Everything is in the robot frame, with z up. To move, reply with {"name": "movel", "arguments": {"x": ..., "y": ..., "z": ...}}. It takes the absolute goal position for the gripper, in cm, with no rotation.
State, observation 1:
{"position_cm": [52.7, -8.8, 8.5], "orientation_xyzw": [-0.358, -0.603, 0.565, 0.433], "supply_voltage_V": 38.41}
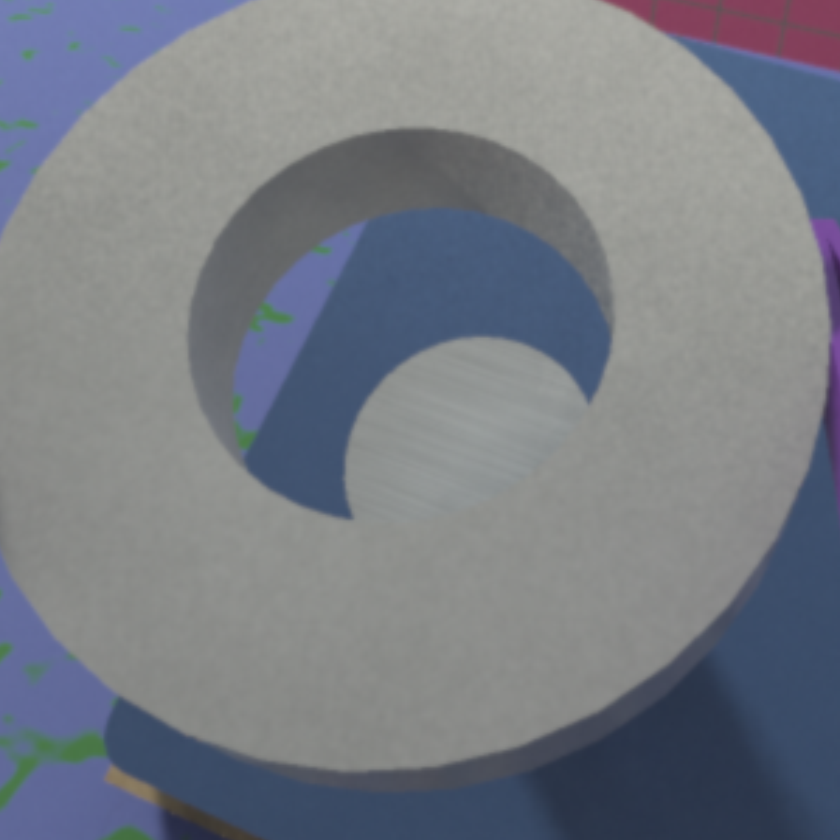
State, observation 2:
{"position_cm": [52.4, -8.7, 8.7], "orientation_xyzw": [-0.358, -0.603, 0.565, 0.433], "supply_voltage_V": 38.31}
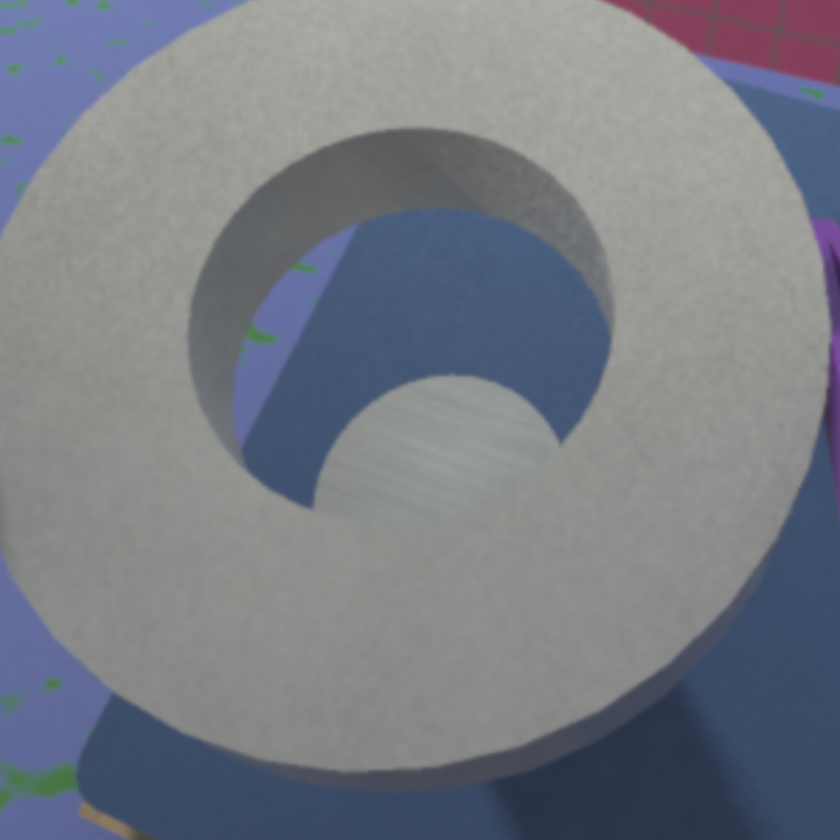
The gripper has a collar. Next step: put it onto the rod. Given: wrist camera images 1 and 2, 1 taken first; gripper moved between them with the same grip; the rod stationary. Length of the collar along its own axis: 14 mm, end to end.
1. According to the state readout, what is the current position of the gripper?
[52.4, -8.7, 8.7]

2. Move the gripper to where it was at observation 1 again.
{"name": "movel", "arguments": {"x": 52.7, "y": -8.8, "z": 8.5}}
